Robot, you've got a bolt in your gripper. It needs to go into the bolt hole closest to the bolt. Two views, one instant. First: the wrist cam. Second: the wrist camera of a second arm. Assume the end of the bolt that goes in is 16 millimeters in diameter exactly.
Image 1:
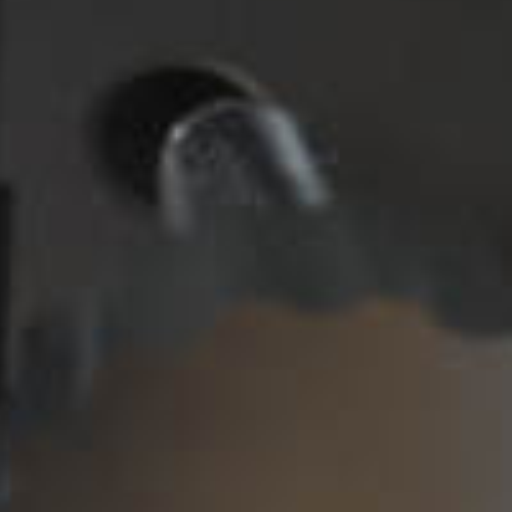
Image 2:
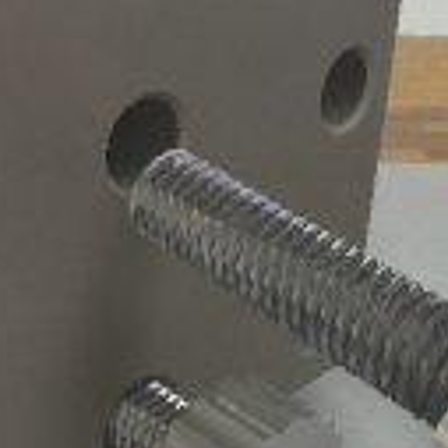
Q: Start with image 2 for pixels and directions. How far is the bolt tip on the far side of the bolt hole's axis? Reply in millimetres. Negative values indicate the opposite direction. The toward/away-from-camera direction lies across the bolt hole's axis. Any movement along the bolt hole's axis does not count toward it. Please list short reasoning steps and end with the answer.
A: Image 2: tip at (162, 190), bolt hole at (149, 147)
Image 1: tip at (246, 170), bolt hole at (183, 143)
Let g be the gap along the axis, d the offset away from image 2's camera, and s the offset downward in image 2
s ≈ 5.7 mm
In image 2 it looks 4.8 mm out along the axis: 0.72 g + 0.69 d - 0.02 s = 4.8
In image 1 it looks 0.8 mm out along the axis: 0.29 g - 0.9 d + 0.34 s = 0.8
Solving: g = 4.3 mm, d = 2.6 mm
Answer: 2.6
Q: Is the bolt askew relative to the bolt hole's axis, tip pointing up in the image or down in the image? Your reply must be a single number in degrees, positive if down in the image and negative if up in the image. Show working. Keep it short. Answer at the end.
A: Tip at (162, 190)
50 mm back along its center line: (411, 345)
If it were straight, that would be at (419, 310)
The difference has a component of 36.1 px down in the image
At about 7.56 px/mm, that's 36.1 / 7.56 = 4.8 mm
Its rear end leans asin(4.8 / 50) = 6° that way, so its tip points up in the image
Answer: -6
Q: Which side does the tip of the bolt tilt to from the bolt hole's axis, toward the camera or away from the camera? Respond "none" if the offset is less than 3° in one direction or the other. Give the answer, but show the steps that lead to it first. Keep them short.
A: If it were straight, the bolt would be seen about 48° from end-on
It's seen about 52° from end-on
Its rear end leans 52 - 48 = 4° away from the camera, so its tip points toward the camera
Answer: Toward
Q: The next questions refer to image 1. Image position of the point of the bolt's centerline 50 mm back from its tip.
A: (291, 384)
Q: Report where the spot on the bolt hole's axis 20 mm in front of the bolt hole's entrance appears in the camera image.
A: (163, 201)
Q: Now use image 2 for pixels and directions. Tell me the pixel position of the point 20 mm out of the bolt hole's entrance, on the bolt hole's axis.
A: (236, 184)
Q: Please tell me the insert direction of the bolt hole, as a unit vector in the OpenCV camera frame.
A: [-0.71, -0.33, 0.63]
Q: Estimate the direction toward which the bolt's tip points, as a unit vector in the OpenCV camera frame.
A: [-0.70, -0.43, 0.58]
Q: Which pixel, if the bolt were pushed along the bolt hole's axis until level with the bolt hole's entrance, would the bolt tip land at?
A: (145, 182)
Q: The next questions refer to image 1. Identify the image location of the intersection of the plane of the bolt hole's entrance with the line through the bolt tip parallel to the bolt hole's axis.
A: (249, 158)
